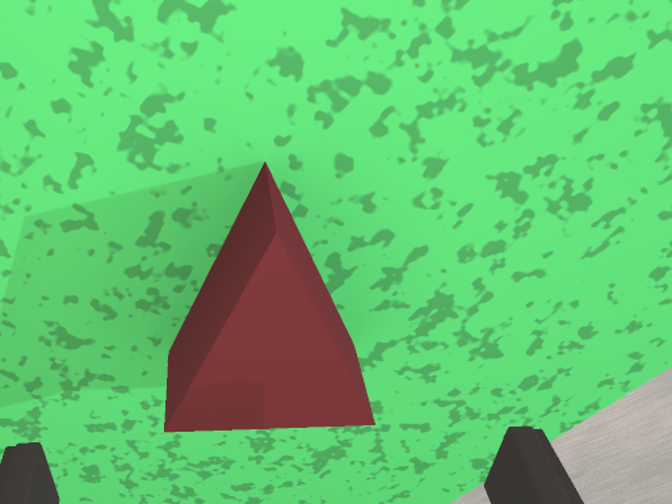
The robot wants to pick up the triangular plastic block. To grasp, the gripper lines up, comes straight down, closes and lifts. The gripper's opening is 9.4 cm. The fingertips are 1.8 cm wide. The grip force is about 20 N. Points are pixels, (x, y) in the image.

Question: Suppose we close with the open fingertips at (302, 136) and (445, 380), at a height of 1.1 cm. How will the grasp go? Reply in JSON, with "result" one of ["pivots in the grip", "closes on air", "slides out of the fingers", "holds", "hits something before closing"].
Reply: {"result": "closes on air"}
